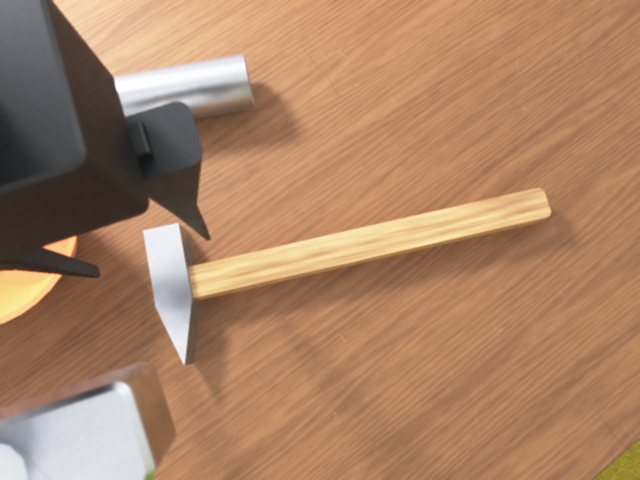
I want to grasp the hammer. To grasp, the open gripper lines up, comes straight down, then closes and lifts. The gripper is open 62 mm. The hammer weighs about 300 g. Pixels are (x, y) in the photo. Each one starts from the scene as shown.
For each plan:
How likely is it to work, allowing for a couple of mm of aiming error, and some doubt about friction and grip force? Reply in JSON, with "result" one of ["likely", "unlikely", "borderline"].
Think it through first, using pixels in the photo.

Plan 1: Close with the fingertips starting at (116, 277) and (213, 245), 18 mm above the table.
Way in: clear.
The fingers overlap it by 4 mm from their tips.
Width at the pads: 22 mm
Once gripped, the pads press on it about 5° from head-on.
Weight: about 300 g
Center of mass: (205, 276), 23 mm horizontally from the middle of where it's gripped
The pads can hold that.
Answer: {"result": "likely"}

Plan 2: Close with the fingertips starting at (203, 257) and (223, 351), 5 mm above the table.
Way in: clear.
The fingers overlap it by 12 mm from their tips.
Width at the pads: 19 mm
Once gripped, the pads press on it head-on.
Weight: about 300 g
Center of mass: (205, 276), 2 mm horizontally from the middle of where it's gripped
The pads can hold that.
Answer: {"result": "likely"}

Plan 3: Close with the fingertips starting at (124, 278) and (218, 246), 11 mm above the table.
Way in: clear.
The fingers overlap it by 11 mm from their tips.
Width at the pads: 22 mm
Once gripped, the pads press on it about 5° from head-on.
Weight: about 300 g
Center of mass: (205, 276), 23 mm horizontally from the middle of where it's gripped
The pads can hold that.
Answer: {"result": "likely"}

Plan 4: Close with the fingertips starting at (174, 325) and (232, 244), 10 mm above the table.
Way in: a finger hits the hammer at (171, 328).
Answer: {"result": "unlikely"}

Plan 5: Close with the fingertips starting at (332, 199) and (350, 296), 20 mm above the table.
Way in: clear.
Between the pads: nothing. They close 3 mm short of it.
Answer: {"result": "unlikely"}
